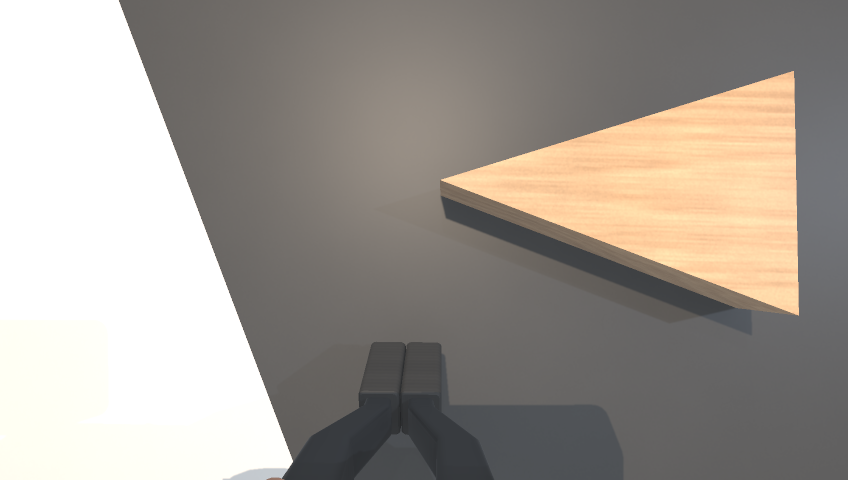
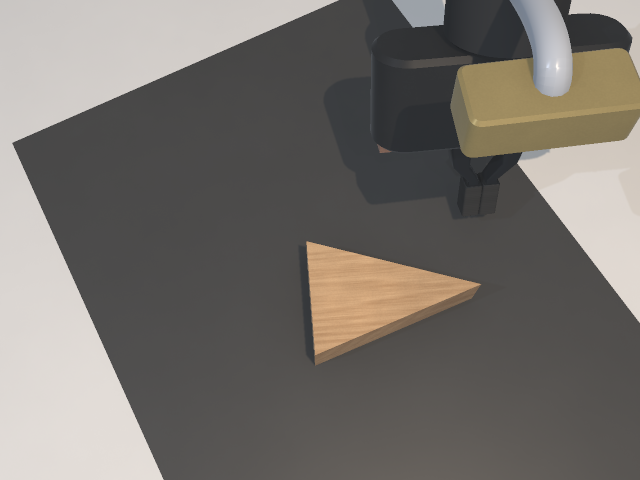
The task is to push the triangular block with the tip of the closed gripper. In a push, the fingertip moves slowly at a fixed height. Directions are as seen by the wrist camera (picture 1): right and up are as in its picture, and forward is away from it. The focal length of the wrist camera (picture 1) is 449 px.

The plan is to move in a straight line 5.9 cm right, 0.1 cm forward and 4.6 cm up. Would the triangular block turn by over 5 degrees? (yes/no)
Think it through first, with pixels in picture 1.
The push goes from (406, 360) to (609, 202).
In picture 1, it goes mostly right.
The center of mass is at (653, 195).
The push's line passes above the center of mass.
Pushing right, above the center of mass, turns it clockwise.
Answer: yes
